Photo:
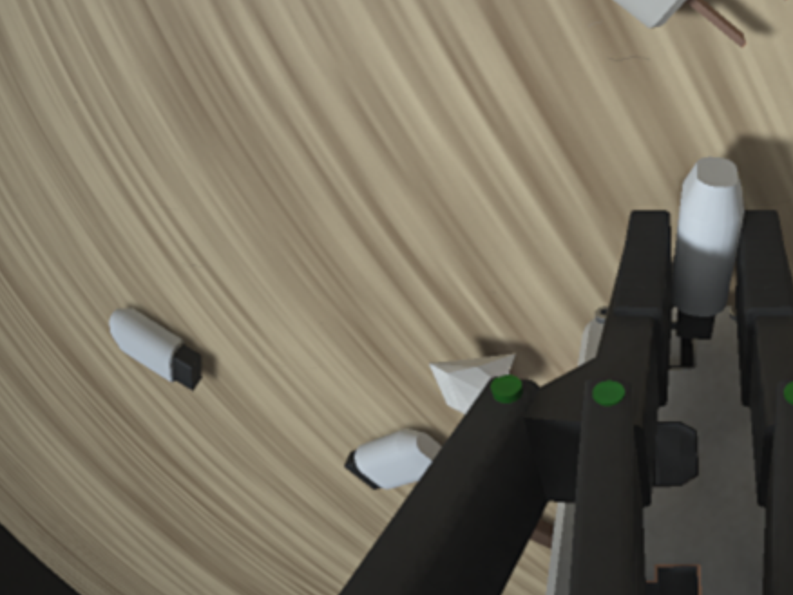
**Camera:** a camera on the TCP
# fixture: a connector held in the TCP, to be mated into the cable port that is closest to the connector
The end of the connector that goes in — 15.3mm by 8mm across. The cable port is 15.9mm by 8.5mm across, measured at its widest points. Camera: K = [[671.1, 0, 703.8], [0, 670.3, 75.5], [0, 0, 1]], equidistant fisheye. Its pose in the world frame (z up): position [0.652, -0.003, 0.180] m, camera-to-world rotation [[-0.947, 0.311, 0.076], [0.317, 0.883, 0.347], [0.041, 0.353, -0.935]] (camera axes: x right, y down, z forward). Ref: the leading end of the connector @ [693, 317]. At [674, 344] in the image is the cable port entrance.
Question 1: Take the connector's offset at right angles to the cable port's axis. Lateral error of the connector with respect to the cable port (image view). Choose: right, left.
Right
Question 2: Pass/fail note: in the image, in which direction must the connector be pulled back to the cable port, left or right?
Left
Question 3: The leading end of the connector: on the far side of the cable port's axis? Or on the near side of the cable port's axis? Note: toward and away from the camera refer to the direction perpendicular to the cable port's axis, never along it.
Far side
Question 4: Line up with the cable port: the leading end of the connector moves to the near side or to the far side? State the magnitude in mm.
Near side, 1.2 mm
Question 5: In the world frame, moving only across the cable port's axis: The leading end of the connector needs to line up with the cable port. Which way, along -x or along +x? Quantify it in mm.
+x, 4.4 mm
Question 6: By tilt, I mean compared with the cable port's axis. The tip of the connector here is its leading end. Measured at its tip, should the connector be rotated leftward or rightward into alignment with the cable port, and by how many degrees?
Rightward, 7°
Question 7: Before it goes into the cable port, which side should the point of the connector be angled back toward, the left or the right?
It should be angled back toward the right.
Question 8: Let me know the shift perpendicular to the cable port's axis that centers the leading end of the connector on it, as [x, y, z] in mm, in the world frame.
[4.4, -1.5, 1.2]
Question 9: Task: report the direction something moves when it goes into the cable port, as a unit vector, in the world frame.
[0.32, 0.95, 0.00]
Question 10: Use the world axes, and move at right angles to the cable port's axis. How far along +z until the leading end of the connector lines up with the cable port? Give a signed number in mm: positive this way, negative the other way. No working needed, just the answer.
1.2
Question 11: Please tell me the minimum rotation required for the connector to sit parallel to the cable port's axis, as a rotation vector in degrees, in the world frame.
[0, 0, 7]
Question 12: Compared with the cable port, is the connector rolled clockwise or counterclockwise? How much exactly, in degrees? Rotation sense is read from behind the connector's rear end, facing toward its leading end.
Clockwise, 2°
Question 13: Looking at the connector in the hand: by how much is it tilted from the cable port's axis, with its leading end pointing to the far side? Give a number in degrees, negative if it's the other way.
0
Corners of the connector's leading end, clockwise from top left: [677, 294], [711, 298], [711, 341], [675, 338]
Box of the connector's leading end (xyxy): [675, 294, 711, 341]
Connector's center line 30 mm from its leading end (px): [711, 206]
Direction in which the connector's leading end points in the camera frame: [-0.13, 0.93, 0.34]
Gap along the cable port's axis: 7.4 mm
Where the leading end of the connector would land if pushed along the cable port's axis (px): [694, 340]
